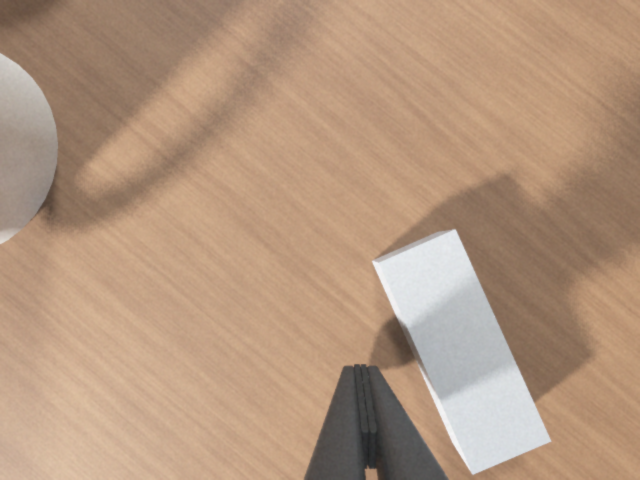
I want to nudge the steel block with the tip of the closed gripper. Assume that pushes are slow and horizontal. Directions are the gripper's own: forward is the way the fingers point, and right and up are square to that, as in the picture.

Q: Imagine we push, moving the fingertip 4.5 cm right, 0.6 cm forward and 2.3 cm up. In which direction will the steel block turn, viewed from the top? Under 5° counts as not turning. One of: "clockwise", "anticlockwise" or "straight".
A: clockwise
